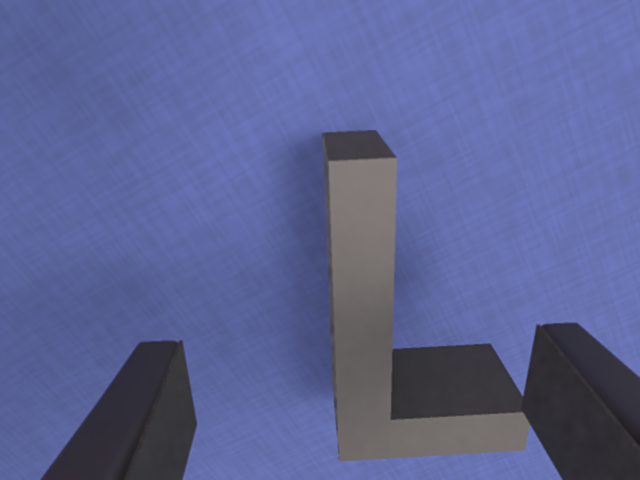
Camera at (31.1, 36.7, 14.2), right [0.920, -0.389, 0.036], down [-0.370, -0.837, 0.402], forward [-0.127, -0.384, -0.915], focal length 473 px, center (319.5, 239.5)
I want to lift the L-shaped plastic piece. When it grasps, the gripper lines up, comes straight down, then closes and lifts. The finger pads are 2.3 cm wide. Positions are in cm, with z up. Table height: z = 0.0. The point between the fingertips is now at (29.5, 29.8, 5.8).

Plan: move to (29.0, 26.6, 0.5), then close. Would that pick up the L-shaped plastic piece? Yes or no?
No

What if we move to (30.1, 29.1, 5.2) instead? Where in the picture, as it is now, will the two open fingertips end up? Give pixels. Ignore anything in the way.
(230, 379) and (543, 364)

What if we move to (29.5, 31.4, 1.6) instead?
(194, 243) and (452, 233)
